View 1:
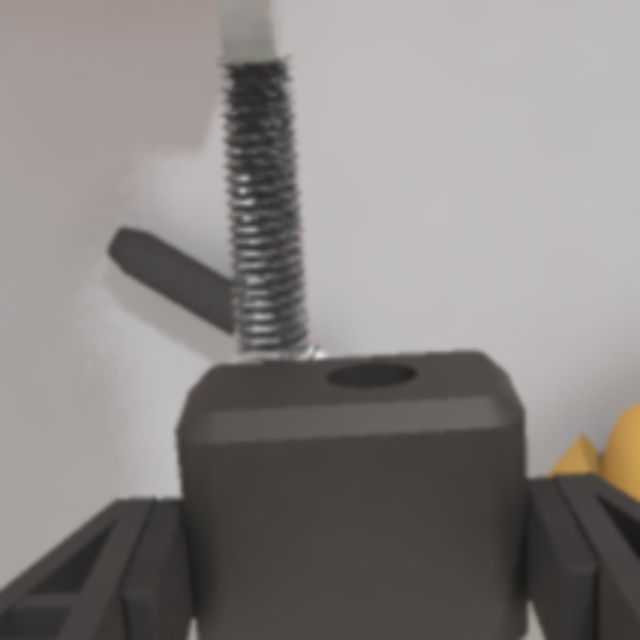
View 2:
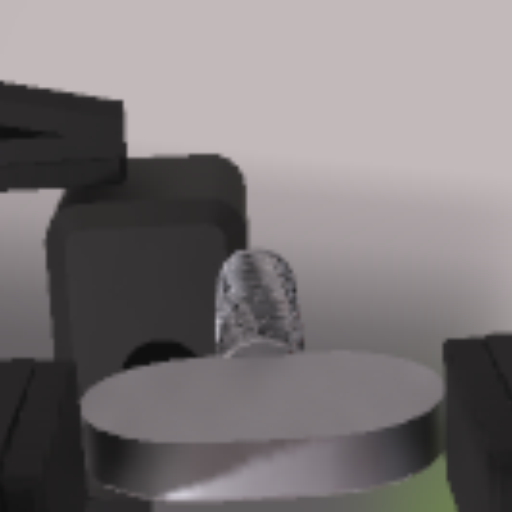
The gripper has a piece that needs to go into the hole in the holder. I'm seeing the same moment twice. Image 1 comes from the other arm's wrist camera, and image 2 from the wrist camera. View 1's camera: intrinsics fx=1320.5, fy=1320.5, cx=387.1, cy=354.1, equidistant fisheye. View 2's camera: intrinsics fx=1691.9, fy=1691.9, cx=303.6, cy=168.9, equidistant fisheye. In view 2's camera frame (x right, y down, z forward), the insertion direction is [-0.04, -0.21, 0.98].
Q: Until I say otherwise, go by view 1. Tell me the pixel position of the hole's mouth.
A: (371, 375)
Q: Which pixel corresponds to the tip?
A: (274, 351)
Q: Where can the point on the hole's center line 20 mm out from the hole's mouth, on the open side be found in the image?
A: (358, 96)
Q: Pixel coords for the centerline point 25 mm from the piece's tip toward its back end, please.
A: (253, 25)
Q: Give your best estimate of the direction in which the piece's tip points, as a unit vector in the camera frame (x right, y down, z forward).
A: [0.05, 0.96, 0.26]
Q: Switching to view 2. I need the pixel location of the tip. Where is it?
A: (256, 284)
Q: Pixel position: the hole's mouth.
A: (162, 380)
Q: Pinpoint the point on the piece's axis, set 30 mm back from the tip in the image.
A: (263, 424)
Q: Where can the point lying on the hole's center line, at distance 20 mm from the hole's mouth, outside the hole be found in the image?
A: (151, 480)
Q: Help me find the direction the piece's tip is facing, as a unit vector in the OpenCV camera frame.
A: [-0.04, -0.21, 0.98]
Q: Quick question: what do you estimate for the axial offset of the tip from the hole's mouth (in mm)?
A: 0.1 mm
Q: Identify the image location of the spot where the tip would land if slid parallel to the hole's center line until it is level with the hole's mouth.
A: (256, 283)
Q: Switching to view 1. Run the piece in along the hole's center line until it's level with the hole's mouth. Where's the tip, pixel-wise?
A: (274, 353)
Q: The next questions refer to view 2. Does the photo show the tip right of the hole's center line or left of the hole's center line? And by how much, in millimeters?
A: right, 6.8 mm
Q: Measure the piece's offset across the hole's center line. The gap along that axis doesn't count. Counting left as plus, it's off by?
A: -6.8 mm
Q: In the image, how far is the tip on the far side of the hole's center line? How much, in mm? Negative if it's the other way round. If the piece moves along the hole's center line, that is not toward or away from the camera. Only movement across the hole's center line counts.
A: -8.0
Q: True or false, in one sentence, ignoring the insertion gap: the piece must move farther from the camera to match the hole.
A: True, it must move farther from the camera.
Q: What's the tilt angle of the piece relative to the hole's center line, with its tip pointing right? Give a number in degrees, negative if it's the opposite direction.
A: 0.0
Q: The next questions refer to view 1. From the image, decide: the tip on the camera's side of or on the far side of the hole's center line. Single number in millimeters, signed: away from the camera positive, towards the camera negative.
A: 7.7
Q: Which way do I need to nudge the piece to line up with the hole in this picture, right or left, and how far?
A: Right, 7.2 mm
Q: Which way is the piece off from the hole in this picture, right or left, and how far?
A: Left, 7.2 mm
